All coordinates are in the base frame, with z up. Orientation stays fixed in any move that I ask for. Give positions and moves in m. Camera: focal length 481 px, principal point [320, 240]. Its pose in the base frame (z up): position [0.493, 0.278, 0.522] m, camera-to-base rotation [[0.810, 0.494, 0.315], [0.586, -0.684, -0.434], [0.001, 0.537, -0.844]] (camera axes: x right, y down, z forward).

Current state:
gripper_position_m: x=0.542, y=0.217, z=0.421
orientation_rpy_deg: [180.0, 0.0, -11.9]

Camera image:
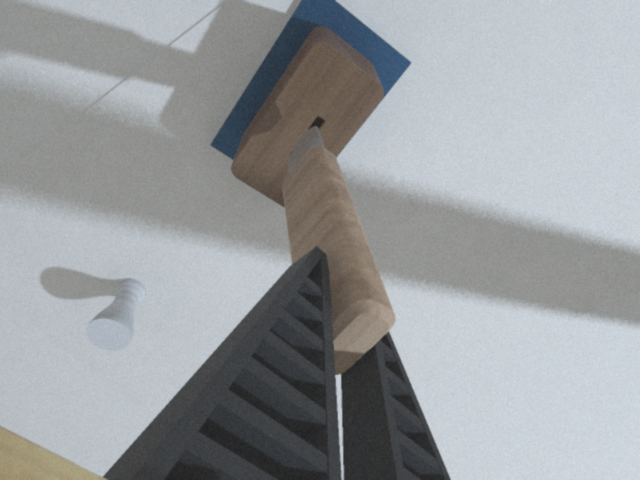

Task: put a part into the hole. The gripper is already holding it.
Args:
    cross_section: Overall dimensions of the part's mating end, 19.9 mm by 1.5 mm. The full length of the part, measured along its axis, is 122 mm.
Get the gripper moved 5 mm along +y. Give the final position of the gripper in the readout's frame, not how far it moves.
x=0.542, y=0.222, z=0.421
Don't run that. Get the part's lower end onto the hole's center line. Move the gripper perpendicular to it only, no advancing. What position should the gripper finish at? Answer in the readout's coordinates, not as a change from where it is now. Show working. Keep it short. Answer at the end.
Now at x=0.542, y=0.217, z=0.421
Move by x=0.004, y=-0.002, z=0.000
x: 0.542 + 0.004 = 0.546
y: 0.217 - 0.002 = 0.215
z: 0.421 + 0.000 = 0.421
Answer: x=0.546, y=0.215, z=0.421
